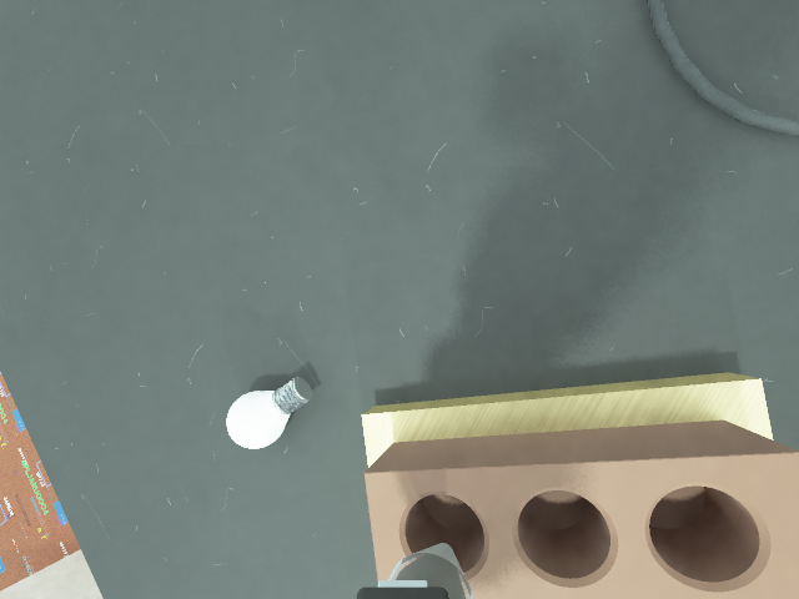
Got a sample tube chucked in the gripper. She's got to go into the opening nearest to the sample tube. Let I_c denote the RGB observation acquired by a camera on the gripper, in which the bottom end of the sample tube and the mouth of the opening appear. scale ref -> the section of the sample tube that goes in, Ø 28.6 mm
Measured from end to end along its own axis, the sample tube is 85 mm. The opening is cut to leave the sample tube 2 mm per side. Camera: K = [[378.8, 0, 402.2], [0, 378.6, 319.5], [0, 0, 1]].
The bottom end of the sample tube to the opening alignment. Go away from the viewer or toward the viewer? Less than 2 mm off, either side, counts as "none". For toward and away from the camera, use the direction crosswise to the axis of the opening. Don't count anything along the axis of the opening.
toward
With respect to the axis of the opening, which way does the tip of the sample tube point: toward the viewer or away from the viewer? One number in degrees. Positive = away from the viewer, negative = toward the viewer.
-1
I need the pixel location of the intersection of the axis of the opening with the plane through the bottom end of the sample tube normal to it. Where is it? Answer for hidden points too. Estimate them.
[441, 542]
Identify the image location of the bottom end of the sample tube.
[444, 552]
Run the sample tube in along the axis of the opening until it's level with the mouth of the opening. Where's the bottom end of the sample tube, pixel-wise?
[445, 547]
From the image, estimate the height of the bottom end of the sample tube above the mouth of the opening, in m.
0.0035
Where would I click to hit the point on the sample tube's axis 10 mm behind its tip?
[439, 567]
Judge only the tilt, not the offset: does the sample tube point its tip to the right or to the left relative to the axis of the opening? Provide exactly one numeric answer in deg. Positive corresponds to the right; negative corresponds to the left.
1
